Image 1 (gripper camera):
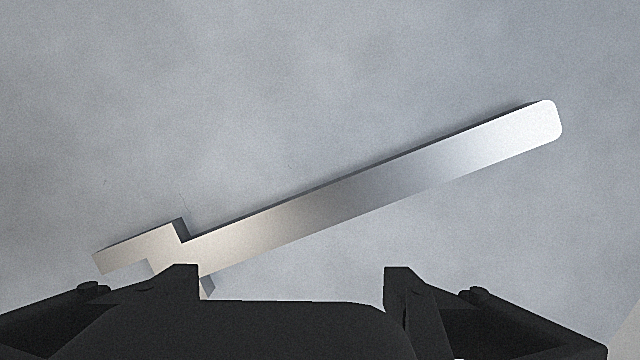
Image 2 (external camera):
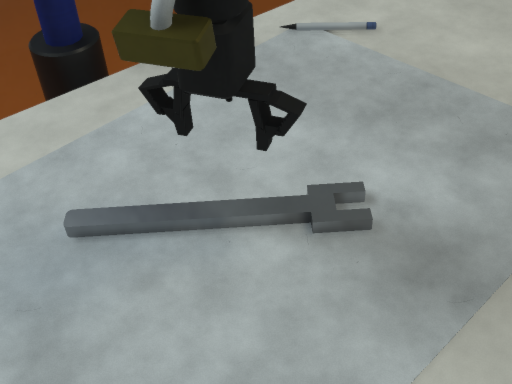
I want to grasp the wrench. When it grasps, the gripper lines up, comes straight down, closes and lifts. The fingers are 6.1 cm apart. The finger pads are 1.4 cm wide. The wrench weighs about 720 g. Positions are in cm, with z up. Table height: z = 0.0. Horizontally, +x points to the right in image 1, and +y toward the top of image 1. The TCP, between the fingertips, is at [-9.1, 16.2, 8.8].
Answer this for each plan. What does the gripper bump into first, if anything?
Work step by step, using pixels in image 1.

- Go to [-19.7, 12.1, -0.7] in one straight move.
Path of the gripper's tip: [290, 284] to [143, 274]
Height above the table: 8.8 cm to -0.7 cm
After 11.8 cm, a finger hits the wrench at [226, 267].
Answer: The wrench
